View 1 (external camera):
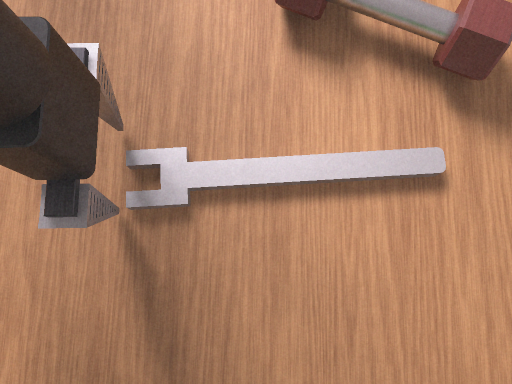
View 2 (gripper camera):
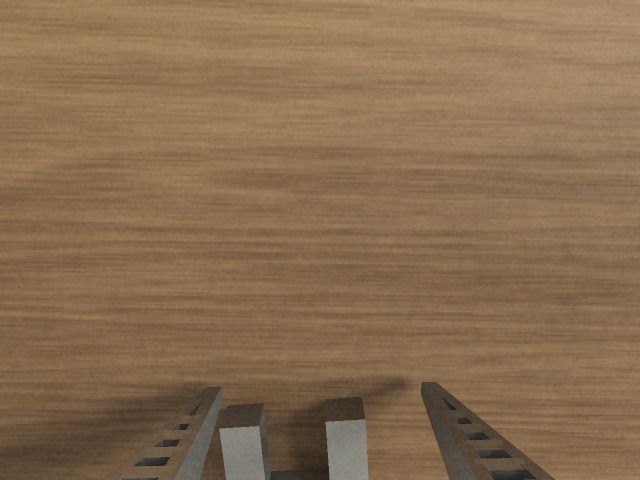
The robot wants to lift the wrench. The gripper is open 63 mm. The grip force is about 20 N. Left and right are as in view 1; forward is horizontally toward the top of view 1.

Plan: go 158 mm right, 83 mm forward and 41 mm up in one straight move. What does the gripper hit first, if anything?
The wrench
